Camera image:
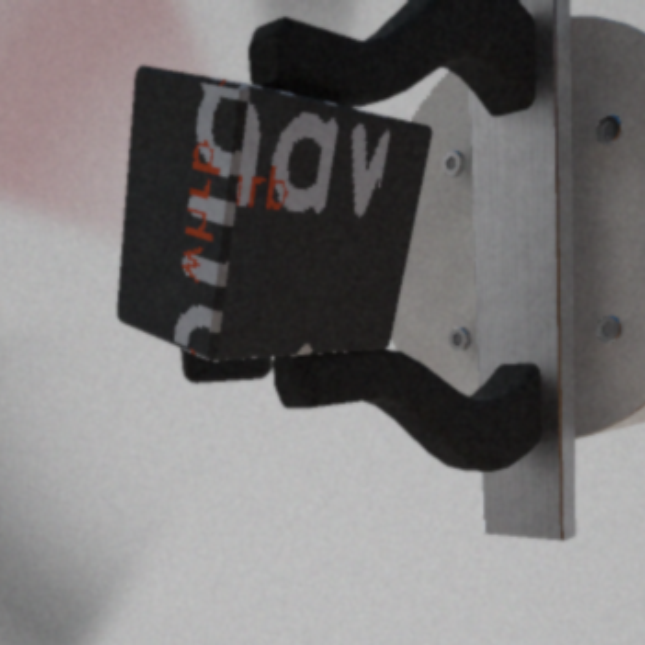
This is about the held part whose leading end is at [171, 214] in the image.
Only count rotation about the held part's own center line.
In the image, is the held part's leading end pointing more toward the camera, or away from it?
Toward
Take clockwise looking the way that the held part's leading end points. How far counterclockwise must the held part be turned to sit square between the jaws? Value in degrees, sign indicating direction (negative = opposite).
-18
